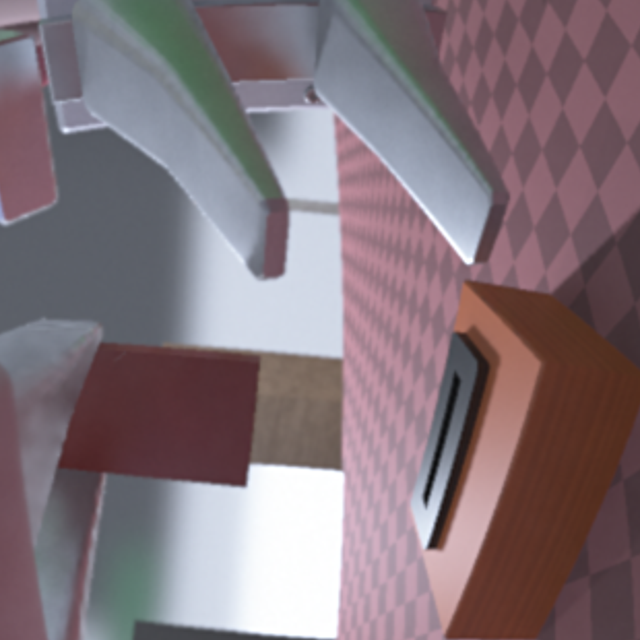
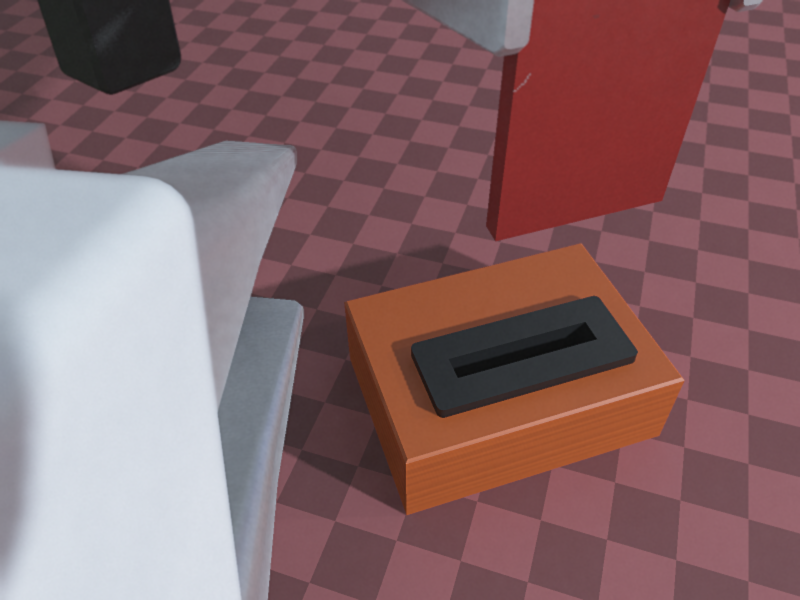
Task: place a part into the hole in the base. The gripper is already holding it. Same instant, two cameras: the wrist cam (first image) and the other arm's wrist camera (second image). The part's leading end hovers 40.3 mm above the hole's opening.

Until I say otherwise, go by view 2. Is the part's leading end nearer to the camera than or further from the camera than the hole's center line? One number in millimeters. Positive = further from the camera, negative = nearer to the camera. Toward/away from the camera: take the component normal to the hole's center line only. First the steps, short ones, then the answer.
View 2: tip at (575, 214), hole at (523, 349)
View 1: tip at (254, 424), hole at (440, 443)
Let g be the gap along the axis, d the offset away from view 2's camera, and s the offset to the right in view 2
s ≈ 4.5 mm
In view 2 it looks 23.8 mm out along the axis: 0.64 g + 0.77 d - 0.02 s = 23.8
In view 1 it looks 39.8 mm out along the axis: 0.95 g - 0.15 d + 0.28 s = 39.8
Solving: g = 40.2 mm, d = -2.4 mm
Answer: -2.4
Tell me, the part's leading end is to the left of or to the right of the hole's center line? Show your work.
Tip at (575, 214), hole at (523, 349)
Gap along the axis ≈ 40.3 mm
Pushed straight in, it lands at (543, 362)
Its miss has a component of 21.9 px to the right
Scale that way ≈ 4.85 px/mm
Offset = 21.9 / 4.85 = 4.5 mm
Answer: Right
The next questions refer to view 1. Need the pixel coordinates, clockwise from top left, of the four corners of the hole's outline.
(454, 369), (461, 380), (426, 511), (421, 497)
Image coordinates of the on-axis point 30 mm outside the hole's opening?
(303, 430)
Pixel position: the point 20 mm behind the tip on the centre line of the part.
(162, 415)
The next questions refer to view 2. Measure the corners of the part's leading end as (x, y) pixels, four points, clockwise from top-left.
(485, 226), (649, 187), (661, 201), (495, 242)
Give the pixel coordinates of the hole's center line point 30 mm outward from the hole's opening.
(542, 244)
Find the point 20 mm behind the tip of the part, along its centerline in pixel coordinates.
(598, 111)
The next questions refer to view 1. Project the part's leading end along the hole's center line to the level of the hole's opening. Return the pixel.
(433, 441)
